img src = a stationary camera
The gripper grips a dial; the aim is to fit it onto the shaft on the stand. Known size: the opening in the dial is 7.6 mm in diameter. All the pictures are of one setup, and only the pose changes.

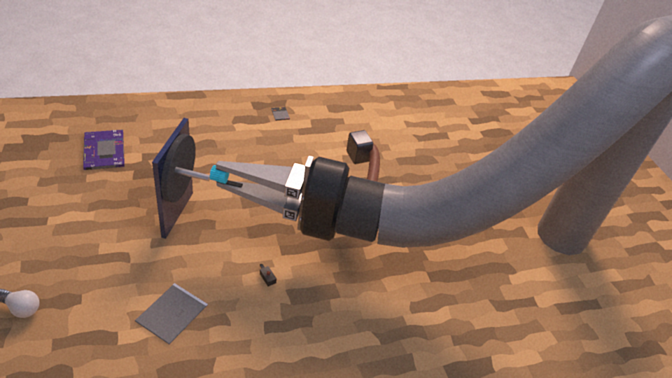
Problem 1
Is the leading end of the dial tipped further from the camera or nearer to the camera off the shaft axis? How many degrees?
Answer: further, 1°
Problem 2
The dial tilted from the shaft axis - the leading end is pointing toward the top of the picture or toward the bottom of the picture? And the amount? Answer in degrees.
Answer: up, 1°

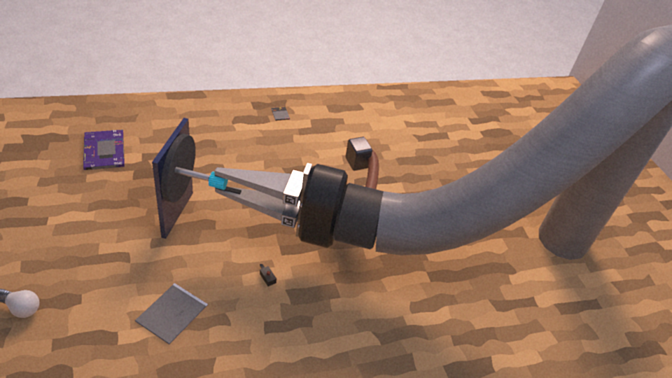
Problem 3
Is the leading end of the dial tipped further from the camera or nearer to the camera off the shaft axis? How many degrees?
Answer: 0°
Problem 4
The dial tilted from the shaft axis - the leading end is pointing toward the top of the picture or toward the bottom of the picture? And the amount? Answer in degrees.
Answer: 0°

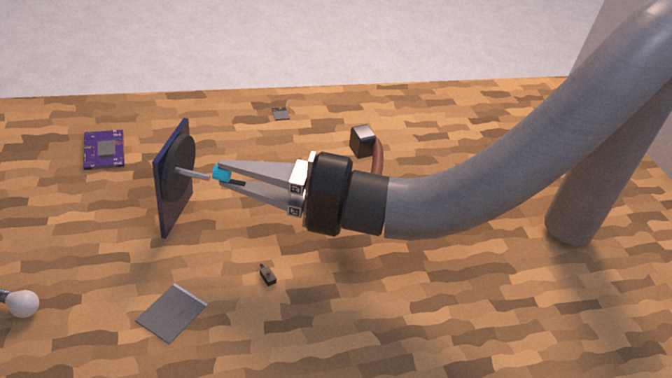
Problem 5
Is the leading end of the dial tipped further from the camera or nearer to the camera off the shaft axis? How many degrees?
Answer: 0°
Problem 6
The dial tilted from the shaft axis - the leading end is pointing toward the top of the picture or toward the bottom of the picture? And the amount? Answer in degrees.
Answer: down, 2°

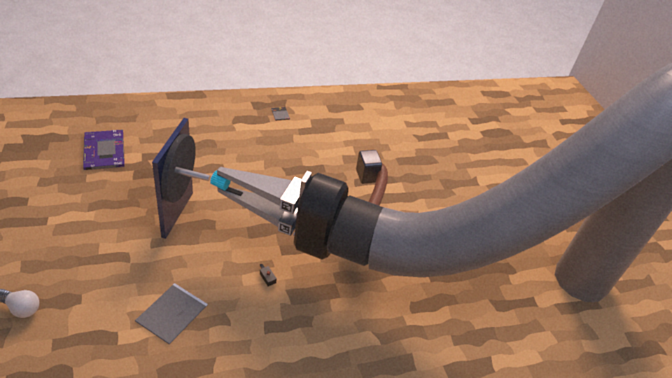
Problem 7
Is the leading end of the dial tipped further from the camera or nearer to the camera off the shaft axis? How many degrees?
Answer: further, 6°
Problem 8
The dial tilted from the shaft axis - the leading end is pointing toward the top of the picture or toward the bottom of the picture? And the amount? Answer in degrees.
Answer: up, 10°

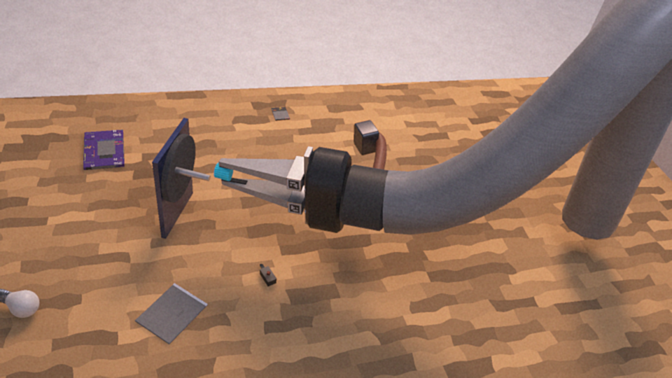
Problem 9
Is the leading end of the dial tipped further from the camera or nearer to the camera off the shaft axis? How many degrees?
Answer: 0°
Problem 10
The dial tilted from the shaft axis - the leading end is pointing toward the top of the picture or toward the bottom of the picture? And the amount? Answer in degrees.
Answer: 0°

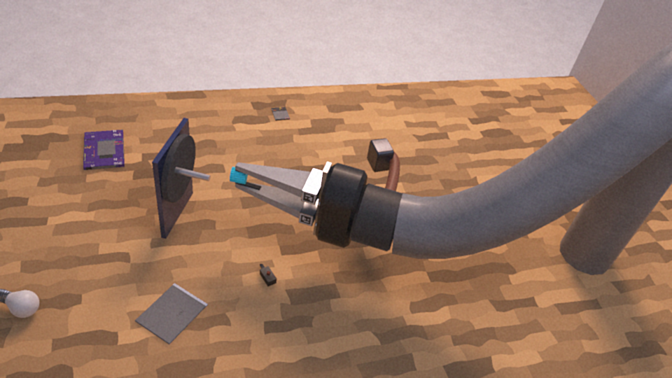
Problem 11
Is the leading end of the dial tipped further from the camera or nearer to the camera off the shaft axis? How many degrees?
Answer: nearer, 4°
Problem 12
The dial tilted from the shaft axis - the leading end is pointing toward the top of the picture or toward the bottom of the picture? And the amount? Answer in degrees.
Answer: down, 4°

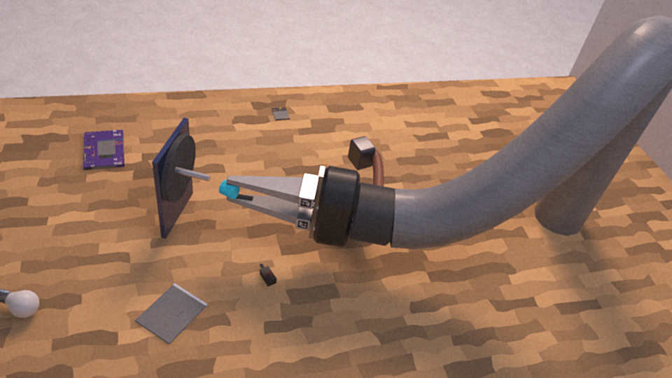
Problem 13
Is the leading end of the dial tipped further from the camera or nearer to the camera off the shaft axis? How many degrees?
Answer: further, 14°
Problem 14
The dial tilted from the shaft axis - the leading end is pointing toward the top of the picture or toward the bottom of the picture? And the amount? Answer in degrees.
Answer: up, 9°

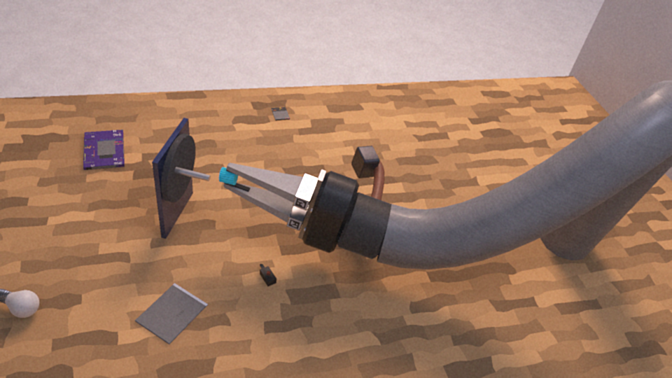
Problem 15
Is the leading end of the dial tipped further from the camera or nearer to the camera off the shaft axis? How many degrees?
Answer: further, 2°
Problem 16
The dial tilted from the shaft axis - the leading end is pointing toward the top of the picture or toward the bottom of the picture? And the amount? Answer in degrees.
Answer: down, 2°
